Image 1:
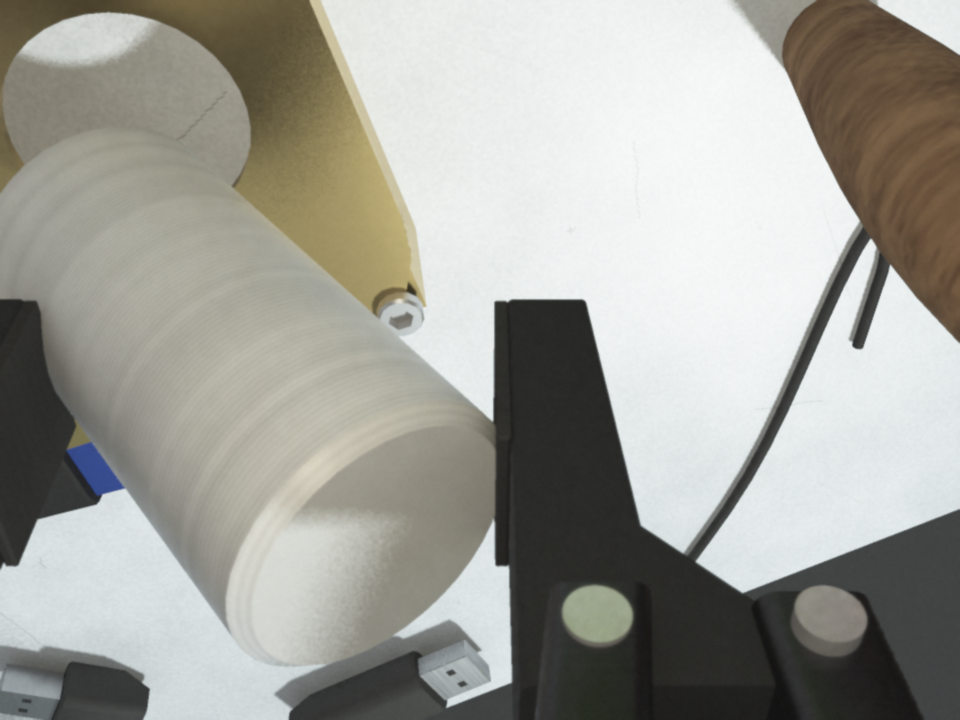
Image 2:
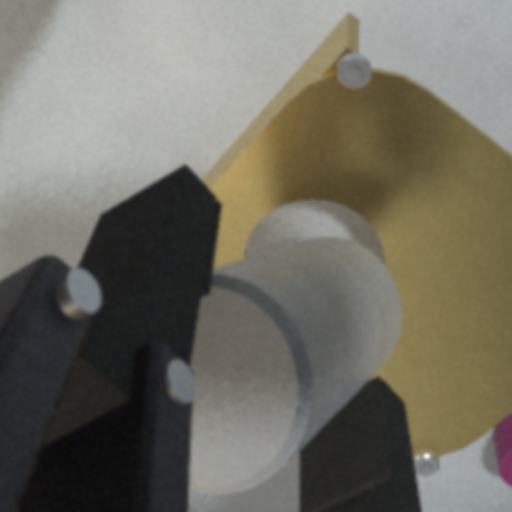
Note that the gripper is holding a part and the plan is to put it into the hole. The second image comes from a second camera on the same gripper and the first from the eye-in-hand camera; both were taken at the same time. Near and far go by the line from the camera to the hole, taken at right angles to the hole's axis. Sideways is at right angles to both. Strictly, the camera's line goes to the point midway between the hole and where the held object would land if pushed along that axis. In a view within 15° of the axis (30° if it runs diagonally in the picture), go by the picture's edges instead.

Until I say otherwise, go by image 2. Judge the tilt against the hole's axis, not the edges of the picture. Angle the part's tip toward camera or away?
toward
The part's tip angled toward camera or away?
away
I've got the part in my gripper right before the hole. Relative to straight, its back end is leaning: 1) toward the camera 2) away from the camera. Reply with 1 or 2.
1
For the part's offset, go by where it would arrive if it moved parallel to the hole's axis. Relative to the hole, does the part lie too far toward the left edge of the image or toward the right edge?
It lies too far toward the right edge.
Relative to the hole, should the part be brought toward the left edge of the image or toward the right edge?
It should be brought toward the left edge.
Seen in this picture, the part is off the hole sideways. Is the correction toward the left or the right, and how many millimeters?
Toward the left, 4 mm
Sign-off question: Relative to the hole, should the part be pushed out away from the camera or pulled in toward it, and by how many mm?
Out away from the camera, 1 mm
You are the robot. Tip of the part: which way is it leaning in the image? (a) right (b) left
a
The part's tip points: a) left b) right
b
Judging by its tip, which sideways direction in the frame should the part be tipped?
Left
